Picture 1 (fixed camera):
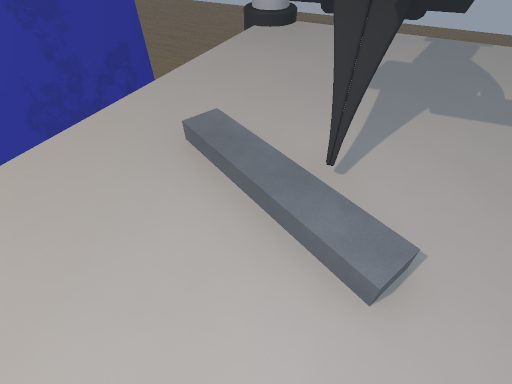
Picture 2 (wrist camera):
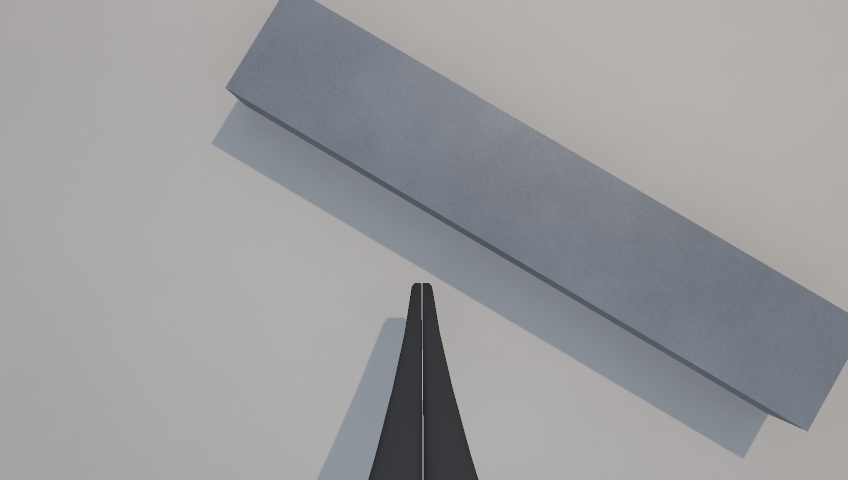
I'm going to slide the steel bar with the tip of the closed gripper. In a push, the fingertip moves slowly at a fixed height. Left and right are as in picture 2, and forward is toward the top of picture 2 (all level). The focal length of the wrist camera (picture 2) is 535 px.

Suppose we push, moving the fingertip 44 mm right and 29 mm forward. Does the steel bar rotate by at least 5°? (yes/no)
no

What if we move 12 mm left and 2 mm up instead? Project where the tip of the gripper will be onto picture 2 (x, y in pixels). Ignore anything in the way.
(376, 292)
